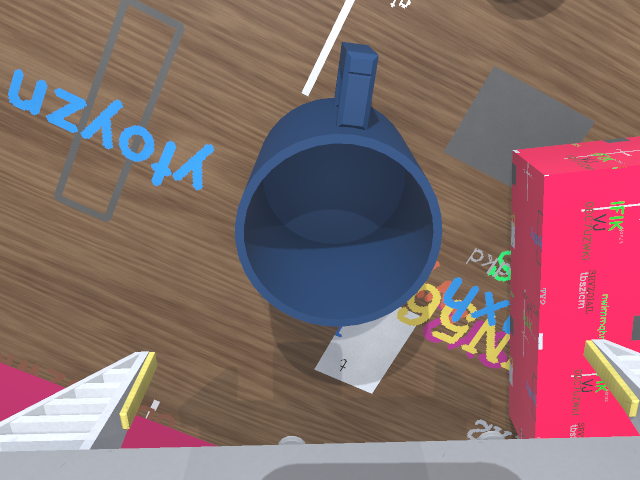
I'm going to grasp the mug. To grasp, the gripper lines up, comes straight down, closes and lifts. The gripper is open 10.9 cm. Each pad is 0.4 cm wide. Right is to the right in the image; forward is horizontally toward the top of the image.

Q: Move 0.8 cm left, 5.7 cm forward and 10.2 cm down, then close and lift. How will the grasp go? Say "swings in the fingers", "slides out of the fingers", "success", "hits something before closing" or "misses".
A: success
